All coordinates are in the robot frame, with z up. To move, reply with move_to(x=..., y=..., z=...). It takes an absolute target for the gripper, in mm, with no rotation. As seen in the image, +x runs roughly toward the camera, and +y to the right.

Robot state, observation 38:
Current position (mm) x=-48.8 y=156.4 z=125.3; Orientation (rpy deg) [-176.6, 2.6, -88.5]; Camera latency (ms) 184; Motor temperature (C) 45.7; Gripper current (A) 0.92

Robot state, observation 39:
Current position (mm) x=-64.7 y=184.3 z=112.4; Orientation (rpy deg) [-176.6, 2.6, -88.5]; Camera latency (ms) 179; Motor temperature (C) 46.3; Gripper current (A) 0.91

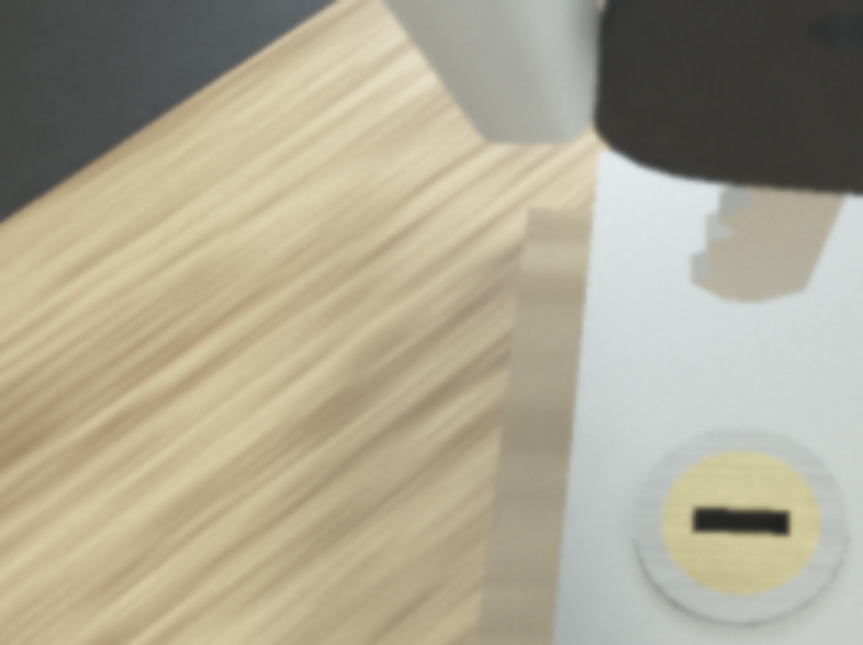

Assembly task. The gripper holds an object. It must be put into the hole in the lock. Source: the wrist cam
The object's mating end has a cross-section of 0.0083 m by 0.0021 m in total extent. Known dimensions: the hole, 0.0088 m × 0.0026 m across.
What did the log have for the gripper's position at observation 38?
x=-48.8 y=156.4 z=125.3
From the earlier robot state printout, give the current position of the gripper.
x=-64.7 y=184.3 z=112.4
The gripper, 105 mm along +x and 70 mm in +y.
move_to(x=40.3, y=254.3, z=112.4)
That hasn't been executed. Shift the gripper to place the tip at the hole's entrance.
move_to(x=-66.7, y=184.3, z=70.2)
